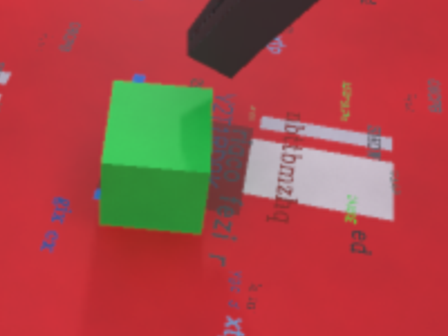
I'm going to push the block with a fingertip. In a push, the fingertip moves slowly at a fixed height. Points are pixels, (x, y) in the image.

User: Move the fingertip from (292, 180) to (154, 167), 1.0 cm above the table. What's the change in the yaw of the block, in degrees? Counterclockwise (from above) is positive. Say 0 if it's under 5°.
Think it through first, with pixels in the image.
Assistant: In the image, it goes mostly left.
The center of mass is at (156, 155). Projected to the push's height, it's at (155, 167).
The push's line passes through the center of mass.
Pushing left, through the center of mass, slides it with almost no turn.
Answer: 0
